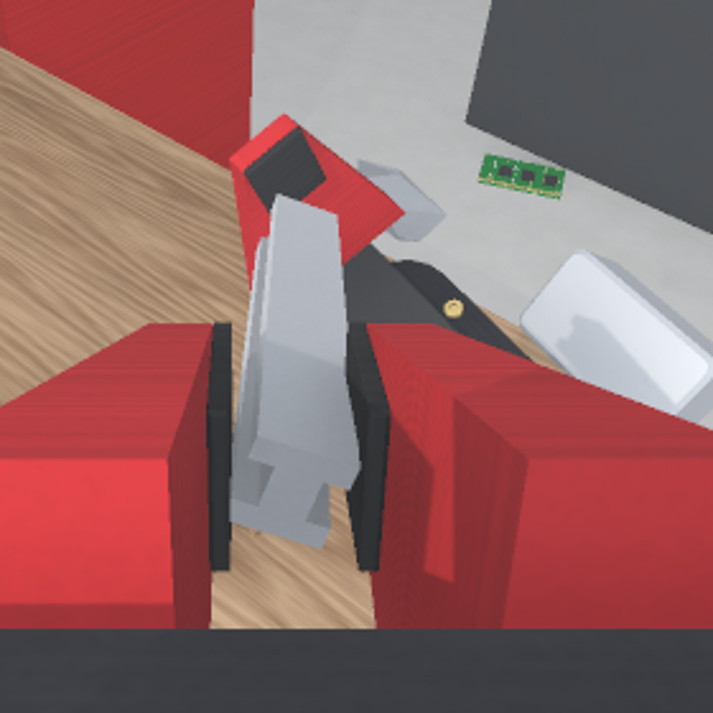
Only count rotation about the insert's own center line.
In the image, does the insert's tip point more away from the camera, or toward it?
away

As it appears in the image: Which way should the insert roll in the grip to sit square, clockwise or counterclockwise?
counterclockwise
